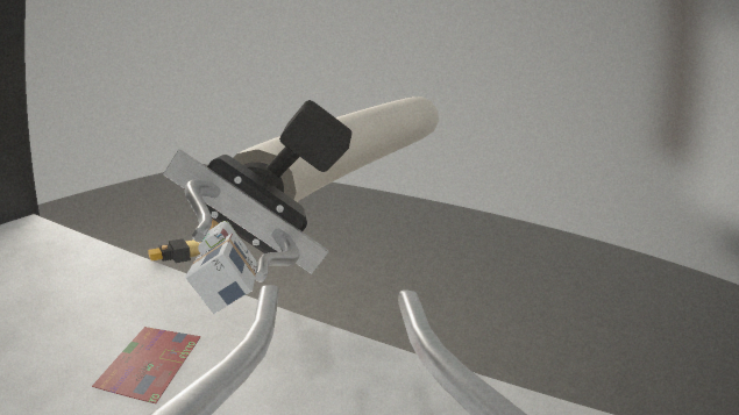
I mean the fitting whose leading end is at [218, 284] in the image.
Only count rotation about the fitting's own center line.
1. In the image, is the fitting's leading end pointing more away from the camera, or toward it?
Toward
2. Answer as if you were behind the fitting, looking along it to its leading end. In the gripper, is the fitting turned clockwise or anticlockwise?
Anticlockwise
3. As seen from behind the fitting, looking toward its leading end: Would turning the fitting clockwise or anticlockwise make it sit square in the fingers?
Clockwise
